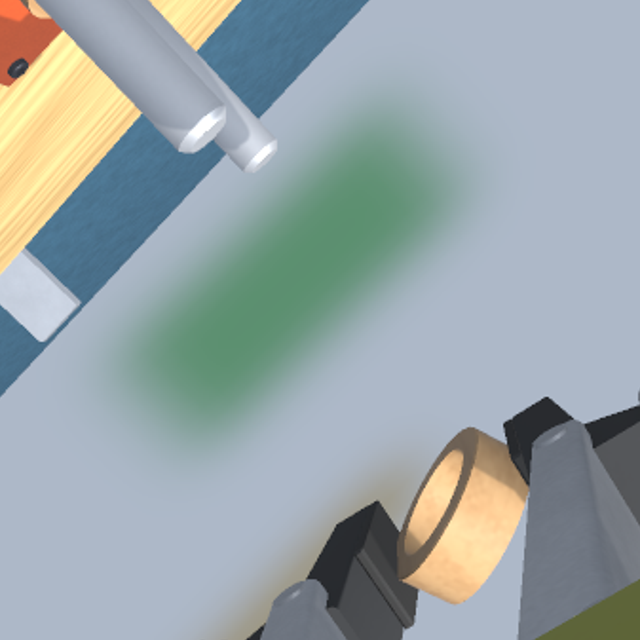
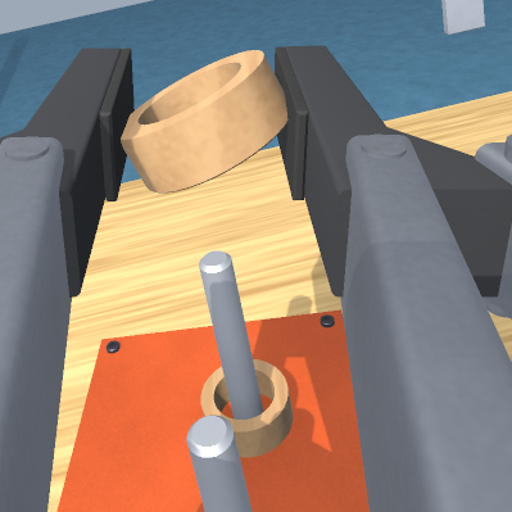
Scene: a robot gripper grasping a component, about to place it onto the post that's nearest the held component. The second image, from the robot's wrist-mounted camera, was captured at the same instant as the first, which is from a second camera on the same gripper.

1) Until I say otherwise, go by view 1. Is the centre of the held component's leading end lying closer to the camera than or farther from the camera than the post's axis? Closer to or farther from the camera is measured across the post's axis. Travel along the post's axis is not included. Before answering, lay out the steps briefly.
View 1: leading end at (433,501), post at (208,135)
View 2: leading end at (218,144), post at (208,430)
Let g be the gap along the axis, d the offset away from view 1's camera, and s the offset to the right in view 1
s ≈ -13.1 mm
In view 1 it looks 57.4 mm out along the axis: 0.98 g + 0.19 d + 0.01 s = 57.4
In view 2 it looks 35.7 mm out along the axis: 0.68 g + 0.68 d + 0.27 s = 35.7
Solving: g = 58.9 mm, d = -1.2 mm
Answer: Closer
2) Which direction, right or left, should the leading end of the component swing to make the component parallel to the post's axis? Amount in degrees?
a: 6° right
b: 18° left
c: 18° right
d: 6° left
c
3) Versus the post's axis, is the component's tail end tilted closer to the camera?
No
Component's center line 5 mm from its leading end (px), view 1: (461,515)
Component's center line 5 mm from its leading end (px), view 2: (202,116)
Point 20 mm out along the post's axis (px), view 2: (187,344)
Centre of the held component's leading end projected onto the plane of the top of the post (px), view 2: (278,438)
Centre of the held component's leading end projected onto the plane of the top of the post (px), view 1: (137,200)
